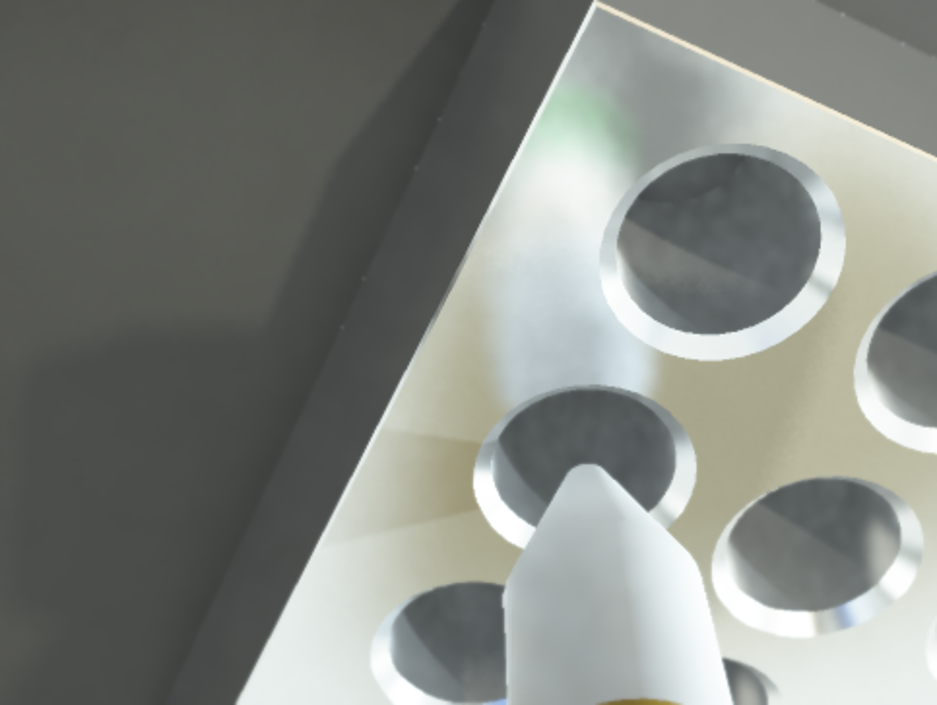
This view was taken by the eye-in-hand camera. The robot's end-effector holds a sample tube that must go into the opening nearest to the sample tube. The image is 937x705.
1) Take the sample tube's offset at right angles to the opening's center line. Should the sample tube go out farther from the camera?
Yes

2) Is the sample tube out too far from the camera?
No
